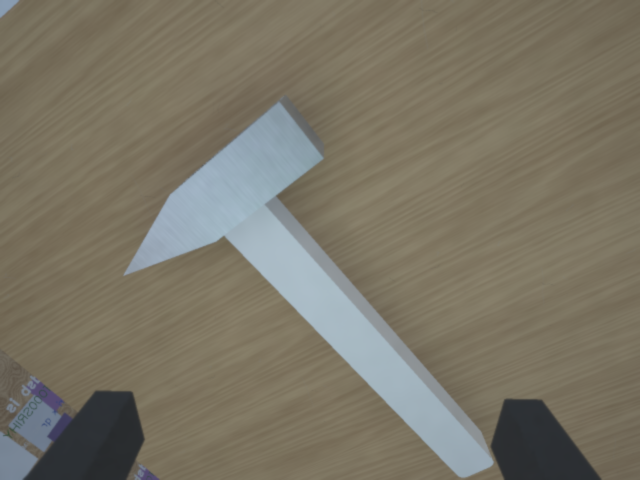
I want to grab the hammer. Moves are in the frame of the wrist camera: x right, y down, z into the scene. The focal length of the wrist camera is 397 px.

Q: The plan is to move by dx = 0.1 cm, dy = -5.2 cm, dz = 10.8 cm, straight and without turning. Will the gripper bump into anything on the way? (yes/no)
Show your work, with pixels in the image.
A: Path of the gripper's tip: [317, 420] to [321, 220]
Height above the table: 14.3 cm to 2.3 cm
After 11.2 cm, a finger hits the hammer at [234, 210].
Answer: yes

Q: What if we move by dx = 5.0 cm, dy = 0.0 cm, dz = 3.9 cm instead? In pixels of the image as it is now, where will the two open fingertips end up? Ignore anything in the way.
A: [345, 365] and [597, 370]

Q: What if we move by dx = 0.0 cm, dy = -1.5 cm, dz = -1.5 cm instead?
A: [102, 372] and [529, 380]

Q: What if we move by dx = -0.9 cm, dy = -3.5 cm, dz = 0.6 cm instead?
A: [112, 263] and [448, 270]

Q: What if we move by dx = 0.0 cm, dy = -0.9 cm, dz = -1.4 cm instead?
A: [108, 400] and [527, 408]
